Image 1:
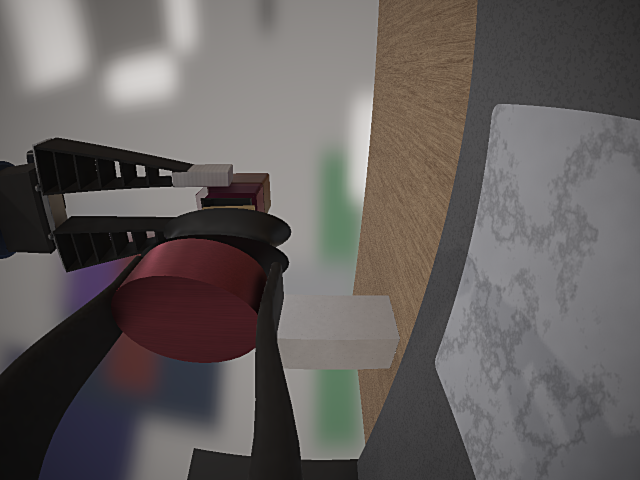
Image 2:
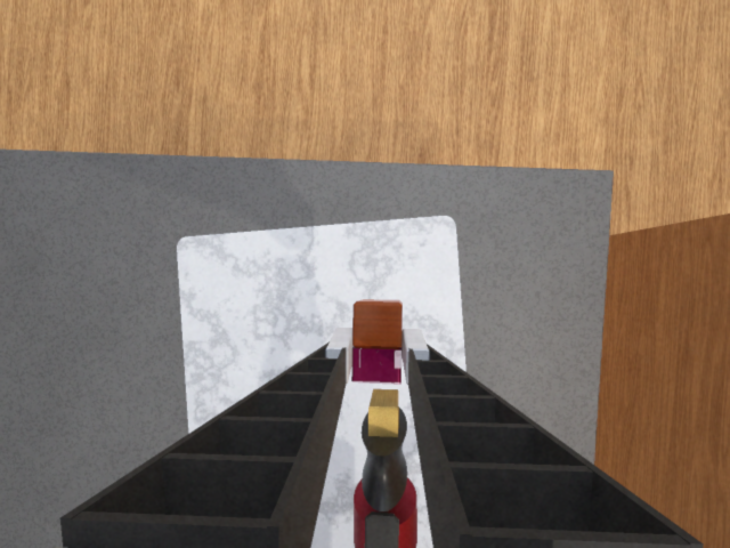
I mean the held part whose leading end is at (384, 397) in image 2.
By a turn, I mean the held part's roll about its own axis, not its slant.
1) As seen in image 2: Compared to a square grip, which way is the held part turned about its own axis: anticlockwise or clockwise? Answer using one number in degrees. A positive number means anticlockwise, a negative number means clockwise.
0.0
